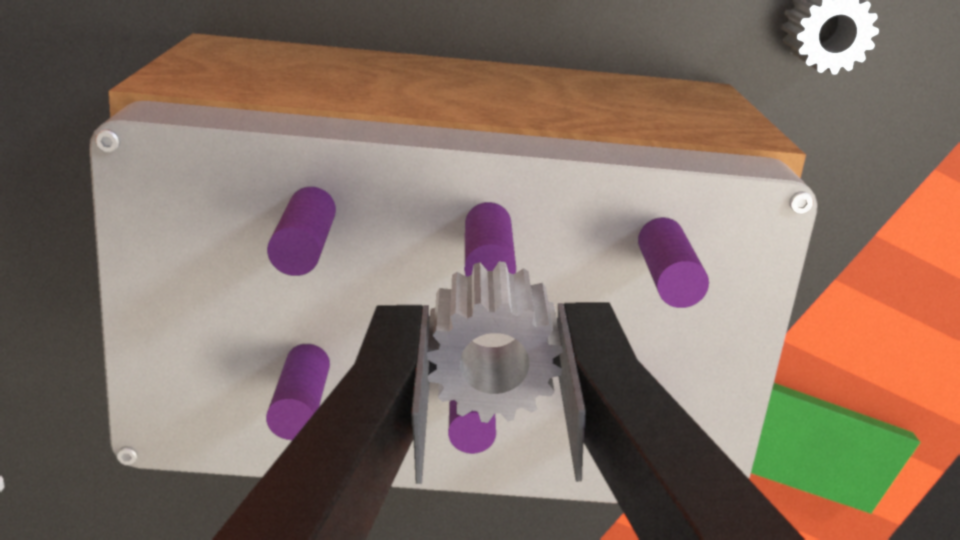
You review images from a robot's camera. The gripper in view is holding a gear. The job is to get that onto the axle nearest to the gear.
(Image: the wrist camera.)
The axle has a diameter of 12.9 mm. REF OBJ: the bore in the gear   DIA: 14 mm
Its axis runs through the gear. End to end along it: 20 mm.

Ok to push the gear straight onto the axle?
Yes. It's lined up and straight, so slide it straight on.
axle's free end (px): [490, 268]
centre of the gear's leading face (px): [492, 319]
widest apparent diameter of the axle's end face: 52 px
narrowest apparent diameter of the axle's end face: 47 px
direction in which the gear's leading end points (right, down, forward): [-0.01, -0.41, 0.91]
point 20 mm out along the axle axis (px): [491, 304]
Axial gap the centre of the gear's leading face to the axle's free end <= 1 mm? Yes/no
no
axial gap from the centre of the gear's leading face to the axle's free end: 28.1 mm
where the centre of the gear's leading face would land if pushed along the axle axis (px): [490, 267]
